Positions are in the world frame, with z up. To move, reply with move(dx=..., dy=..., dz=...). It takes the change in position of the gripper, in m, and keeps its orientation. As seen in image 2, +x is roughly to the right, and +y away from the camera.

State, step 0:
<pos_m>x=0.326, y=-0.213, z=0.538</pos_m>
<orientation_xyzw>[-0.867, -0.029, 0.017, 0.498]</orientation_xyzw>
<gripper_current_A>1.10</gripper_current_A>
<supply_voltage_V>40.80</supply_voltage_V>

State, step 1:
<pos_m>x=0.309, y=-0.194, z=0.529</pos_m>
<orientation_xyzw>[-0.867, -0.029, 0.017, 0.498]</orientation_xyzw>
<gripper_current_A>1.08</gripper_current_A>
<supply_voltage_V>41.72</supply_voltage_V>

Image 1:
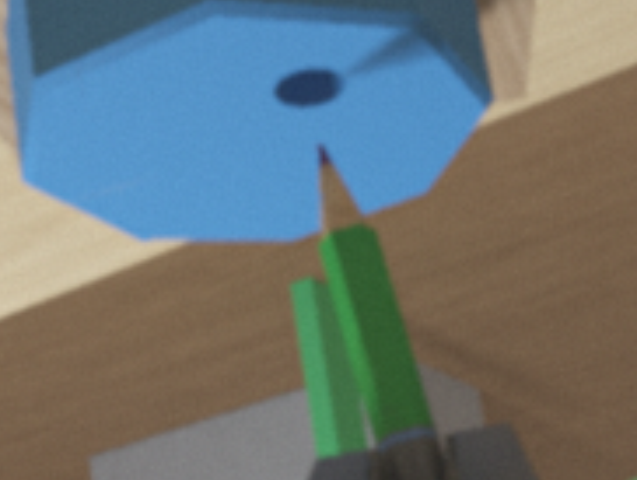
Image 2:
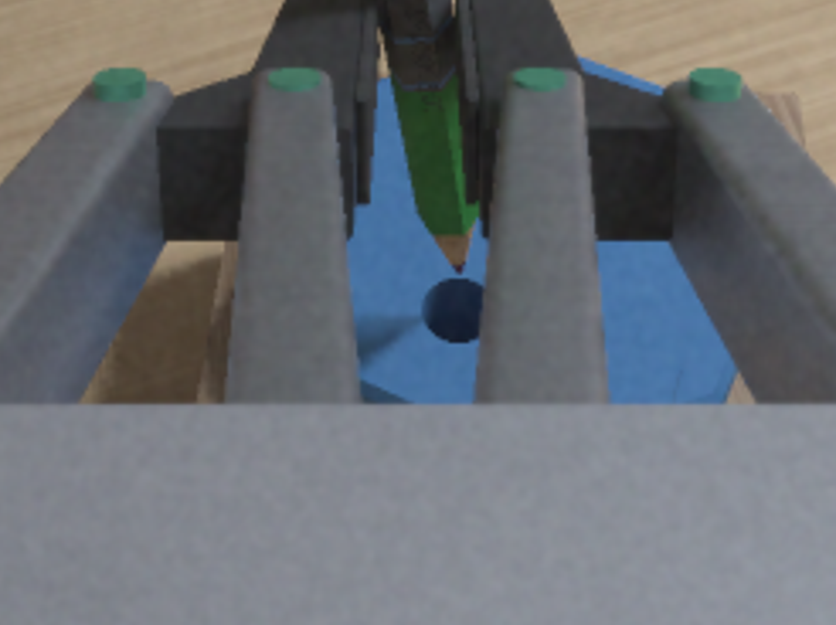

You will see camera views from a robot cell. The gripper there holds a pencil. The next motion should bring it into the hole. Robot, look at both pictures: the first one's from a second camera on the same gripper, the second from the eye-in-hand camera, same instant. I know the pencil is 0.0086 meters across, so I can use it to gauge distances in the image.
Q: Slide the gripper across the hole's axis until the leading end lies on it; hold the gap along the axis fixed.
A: move(dx=0.000, dy=-0.001, dz=0.000)
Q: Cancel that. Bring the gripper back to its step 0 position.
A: move(dx=0.017, dy=-0.019, dz=0.009)
